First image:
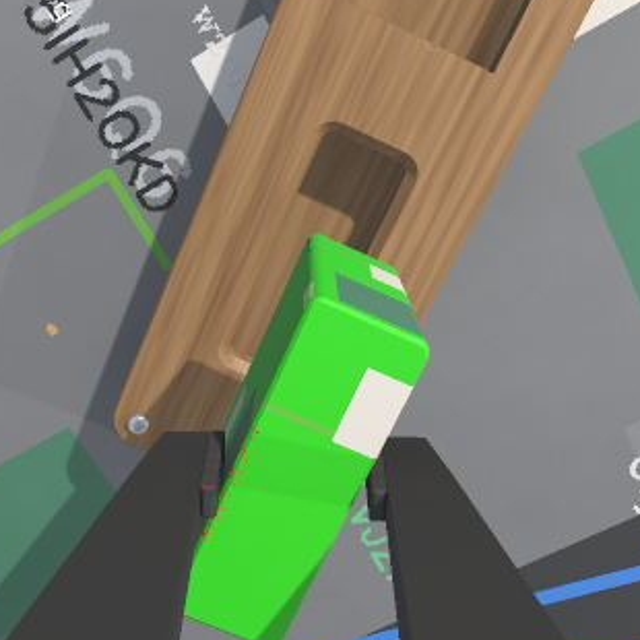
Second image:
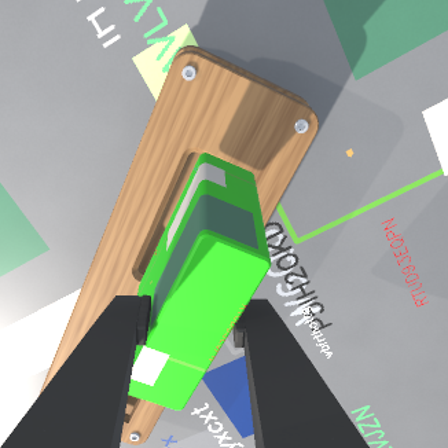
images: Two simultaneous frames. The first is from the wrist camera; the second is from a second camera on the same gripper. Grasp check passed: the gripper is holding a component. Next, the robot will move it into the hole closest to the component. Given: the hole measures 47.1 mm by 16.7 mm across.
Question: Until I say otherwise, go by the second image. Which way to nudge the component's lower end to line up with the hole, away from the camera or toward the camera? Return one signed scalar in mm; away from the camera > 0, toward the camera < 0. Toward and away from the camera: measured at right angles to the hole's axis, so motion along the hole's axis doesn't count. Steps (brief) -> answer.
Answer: The second image: leading end at (193, 234), hole at (184, 226)
The first image: leading end at (296, 377), hole at (313, 266)
Let g be the gap along the axis, d the offset away from the second image's camera, and s the offset to the right in the second image
s ≈ 2.6 mm
In the second image it looks 2.2 mm out along the axis: 0.38 g + 0.92 d - 0.02 s = 2.2
In the first image it looks 17.9 mm out along the axis: 0.28 g - 0.96 d - 0.09 s = 17.9
Solving: g = 30.3 mm, d = -10.1 mm
Final answer: 10.1

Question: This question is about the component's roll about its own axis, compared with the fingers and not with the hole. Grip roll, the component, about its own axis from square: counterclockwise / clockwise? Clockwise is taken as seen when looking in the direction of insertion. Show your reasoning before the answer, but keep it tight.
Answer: Across its leading end, its midline runs from (168, 225) to (216, 244)
Square in the fingers, that would run from (166, 234) to (219, 235)
So it's rolled about 23° clockwise
Final answer: clockwise

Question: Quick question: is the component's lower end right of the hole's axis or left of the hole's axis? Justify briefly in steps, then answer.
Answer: Leading end at (193, 234), hole at (184, 226)
Gap along the axis ≈ 30.3 mm
Pushed straight in, it lands at (194, 197)
Its miss has a component of 8.0 px right
Scale that way ≈ 3.06 px/mm
Offset = 8.0 / 3.06 = 2.6 mm
Final answer: right

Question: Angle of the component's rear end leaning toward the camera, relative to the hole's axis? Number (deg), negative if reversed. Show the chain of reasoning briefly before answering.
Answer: Leading end at (193, 234)
30 mm back along its center line: (191, 295)
If it were straight, that would be at (191, 286)
The difference has a component of 9.6 px away from the camera
At about 3.75 px/mm, that's 9.6 / 3.75 = 2.6 mm
Its rear end leans asin(2.6 / 30) = 5° that way, so its leading end points toward the camera
Final answer: -5

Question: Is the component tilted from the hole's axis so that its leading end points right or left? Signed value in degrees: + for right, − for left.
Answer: 0

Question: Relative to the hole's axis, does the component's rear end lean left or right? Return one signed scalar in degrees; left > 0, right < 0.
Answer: 0
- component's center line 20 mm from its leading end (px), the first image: (295, 419)
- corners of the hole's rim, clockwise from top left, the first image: (326, 128), (411, 168), (302, 388), (224, 356)
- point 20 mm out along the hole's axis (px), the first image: (314, 299)
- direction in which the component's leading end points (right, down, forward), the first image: [0.03, -0.37, 0.93]
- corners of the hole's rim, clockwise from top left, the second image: (191, 151), (239, 173), (179, 292), (135, 274)
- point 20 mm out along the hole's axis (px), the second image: (183, 251)
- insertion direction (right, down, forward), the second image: [0.03, -0.50, 0.86]
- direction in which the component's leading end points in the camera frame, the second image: [0.03, -0.57, 0.82]
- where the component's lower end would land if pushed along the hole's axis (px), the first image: (297, 317)
